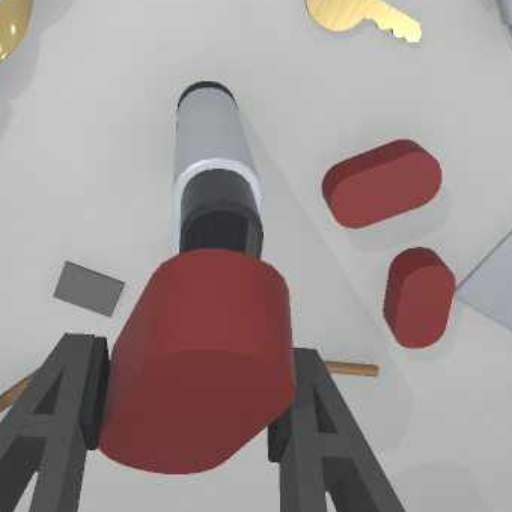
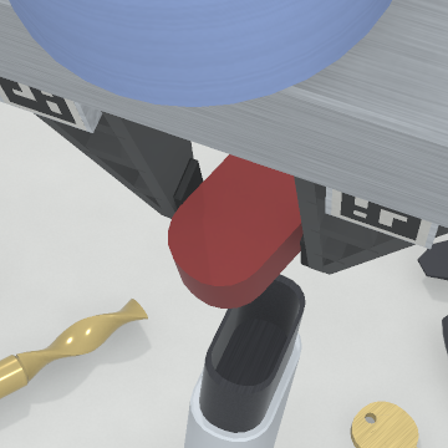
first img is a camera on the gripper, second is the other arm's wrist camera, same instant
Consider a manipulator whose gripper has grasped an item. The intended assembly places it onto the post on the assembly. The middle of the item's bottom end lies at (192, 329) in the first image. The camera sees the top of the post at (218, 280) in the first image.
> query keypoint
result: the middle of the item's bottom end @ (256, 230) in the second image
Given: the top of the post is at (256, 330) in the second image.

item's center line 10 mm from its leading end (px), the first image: (189, 383)
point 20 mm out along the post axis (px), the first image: (223, 334)
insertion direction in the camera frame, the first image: [0.01, -0.54, 0.84]
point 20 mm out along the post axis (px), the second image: (266, 281)
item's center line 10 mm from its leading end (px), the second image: (253, 213)
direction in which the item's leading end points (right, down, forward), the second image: [0.09, 0.30, 0.95]
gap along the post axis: 27.8 mm
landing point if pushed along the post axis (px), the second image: (242, 301)
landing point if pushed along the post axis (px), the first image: (191, 253)
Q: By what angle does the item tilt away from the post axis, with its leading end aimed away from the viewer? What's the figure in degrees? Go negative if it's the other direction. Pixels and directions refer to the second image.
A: 19
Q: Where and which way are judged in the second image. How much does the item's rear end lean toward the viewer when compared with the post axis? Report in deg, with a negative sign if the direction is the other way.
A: 19
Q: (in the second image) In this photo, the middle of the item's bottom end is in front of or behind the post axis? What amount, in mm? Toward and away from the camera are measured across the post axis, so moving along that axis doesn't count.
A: 7.0 mm behind
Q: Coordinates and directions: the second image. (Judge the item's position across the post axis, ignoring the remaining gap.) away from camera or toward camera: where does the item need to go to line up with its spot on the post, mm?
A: toward camera, 7.0 mm
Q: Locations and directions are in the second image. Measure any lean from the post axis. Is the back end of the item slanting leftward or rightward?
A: It slants leftward.
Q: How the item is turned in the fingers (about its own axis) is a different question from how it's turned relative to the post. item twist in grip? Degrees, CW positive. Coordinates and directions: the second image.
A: +20°
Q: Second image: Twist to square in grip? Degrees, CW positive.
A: -20°
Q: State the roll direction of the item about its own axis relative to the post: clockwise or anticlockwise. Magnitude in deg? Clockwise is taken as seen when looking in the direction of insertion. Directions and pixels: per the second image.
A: 20° clockwise
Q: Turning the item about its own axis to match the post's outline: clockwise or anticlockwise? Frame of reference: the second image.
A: anticlockwise
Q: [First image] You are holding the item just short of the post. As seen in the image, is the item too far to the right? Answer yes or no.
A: No
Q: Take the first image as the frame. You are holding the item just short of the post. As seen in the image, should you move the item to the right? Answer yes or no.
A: Yes
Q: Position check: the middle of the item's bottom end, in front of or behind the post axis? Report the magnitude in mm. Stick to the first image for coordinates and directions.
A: 6.6 mm in front
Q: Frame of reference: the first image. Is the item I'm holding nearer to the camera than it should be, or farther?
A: It's nearer than it should be.
